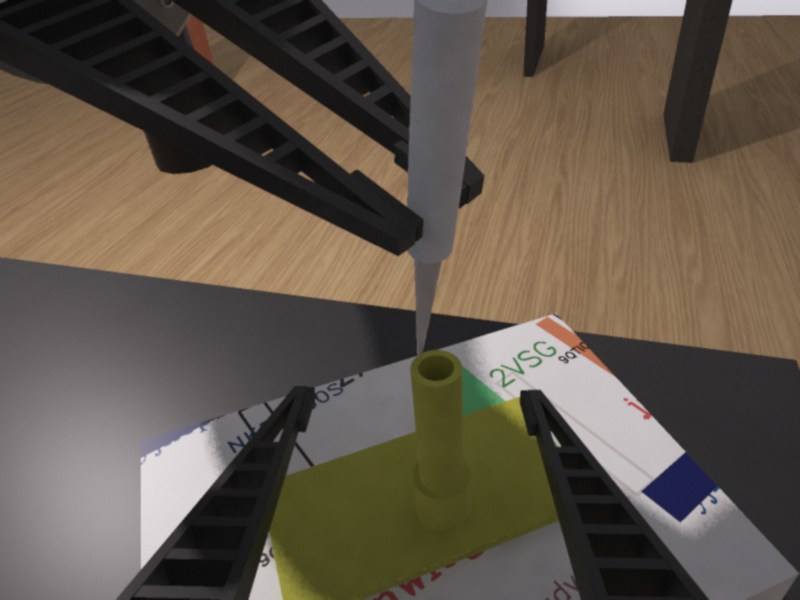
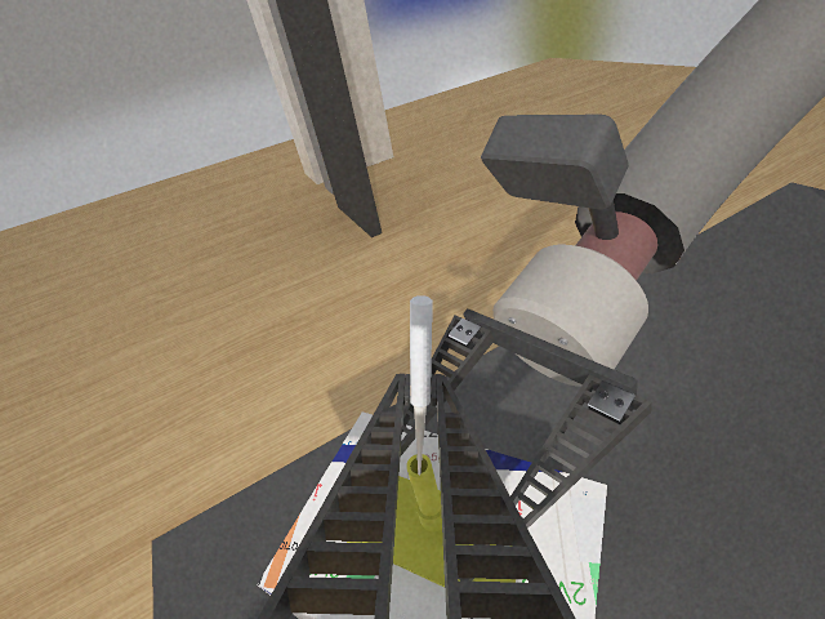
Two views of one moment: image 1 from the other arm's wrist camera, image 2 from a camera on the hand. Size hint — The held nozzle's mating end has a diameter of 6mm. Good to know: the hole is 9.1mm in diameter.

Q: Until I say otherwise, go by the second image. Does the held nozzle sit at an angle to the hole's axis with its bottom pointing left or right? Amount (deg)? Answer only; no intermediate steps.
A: left, 13°
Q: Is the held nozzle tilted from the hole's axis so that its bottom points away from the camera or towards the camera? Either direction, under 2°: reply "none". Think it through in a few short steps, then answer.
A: If it were straight, the held nozzle would be seen about 29° from end-on
It's seen about 44° from end-on
Its upper end leans 44 - 29 = 15° away from the camera, so its bottom points towards the camera
=> towards
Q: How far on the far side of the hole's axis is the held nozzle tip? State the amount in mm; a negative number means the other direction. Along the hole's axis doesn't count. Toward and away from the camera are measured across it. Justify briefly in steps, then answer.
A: The second image: bottom at [419, 474], hole at [418, 465]
The first image: bottom at [419, 355], hole at [436, 367]
Let g be the gap along the axis, d the offset away from the second image's camera, and s the offset to the right in the second image
s ≈ -1.0 mm
In the second image it looks -3.9 mm out along the axis: 0.5 g + 0.87 d = -3.9
In the first image it looks 3.4 mm out along the axis: 0.71 g - 0.36 d - 0.6 s = 3.4
Solving: g = 1.3 mm, d = -5.2 mm
=> -5.2
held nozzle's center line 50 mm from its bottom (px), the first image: [431, 224]
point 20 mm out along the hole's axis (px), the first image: [432, 305]
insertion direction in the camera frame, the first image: [0.07, 0.79, 0.61]
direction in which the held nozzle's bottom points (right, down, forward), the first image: [-0.02, 0.57, 0.82]
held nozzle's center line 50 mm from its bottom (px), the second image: [420, 389]
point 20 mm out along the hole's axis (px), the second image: [412, 443]
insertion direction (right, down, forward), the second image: [0.16, 0.76, 0.63]
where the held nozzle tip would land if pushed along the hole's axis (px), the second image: [419, 475]
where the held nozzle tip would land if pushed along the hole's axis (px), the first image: [419, 358]
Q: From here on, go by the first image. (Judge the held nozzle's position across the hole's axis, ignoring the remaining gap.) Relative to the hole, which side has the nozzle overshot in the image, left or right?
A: Left
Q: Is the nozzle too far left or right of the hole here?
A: left
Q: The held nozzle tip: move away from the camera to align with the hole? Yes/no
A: no
